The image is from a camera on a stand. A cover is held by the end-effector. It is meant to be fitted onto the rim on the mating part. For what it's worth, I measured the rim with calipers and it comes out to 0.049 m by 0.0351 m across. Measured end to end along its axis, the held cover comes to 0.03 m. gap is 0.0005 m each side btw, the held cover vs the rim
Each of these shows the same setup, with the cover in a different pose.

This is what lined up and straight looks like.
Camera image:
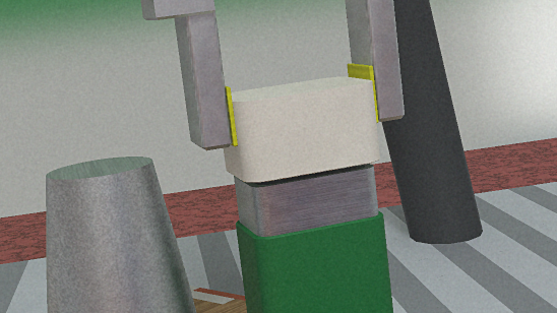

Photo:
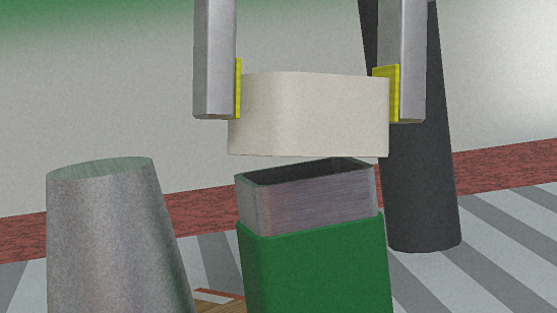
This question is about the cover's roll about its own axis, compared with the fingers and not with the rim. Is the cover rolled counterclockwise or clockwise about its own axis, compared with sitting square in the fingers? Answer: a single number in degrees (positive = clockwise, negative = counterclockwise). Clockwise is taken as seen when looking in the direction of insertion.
-20

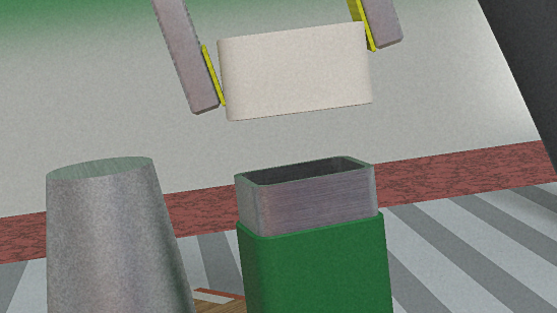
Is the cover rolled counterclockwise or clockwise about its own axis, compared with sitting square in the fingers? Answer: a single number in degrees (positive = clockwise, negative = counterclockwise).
-1

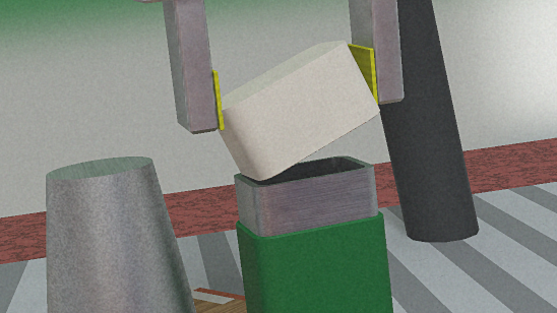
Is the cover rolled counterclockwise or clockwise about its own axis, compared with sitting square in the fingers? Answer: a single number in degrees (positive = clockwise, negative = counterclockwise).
1

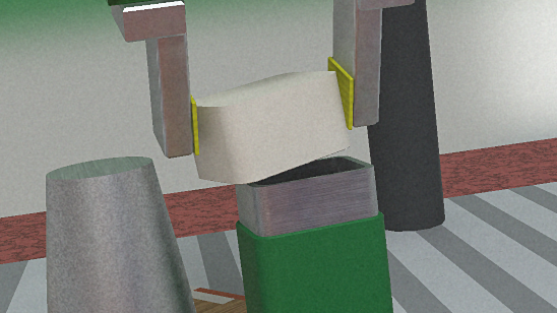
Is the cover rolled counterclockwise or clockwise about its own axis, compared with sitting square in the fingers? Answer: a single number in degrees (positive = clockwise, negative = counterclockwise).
-17

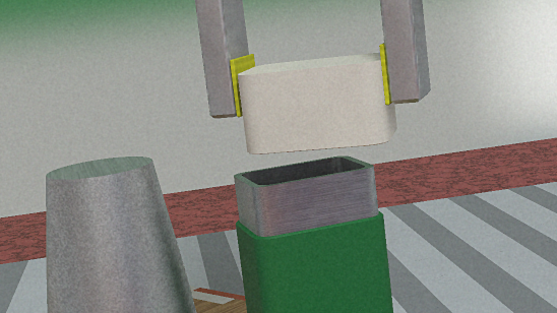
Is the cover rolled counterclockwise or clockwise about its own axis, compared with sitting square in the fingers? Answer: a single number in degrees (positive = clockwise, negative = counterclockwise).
-5

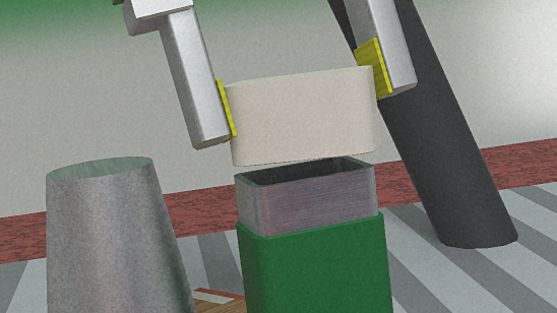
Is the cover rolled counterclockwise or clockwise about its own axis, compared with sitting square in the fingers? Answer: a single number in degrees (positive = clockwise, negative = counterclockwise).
27

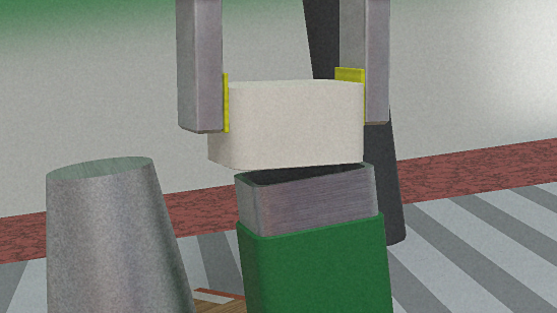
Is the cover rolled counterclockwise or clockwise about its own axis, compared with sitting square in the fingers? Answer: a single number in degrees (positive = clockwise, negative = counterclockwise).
0
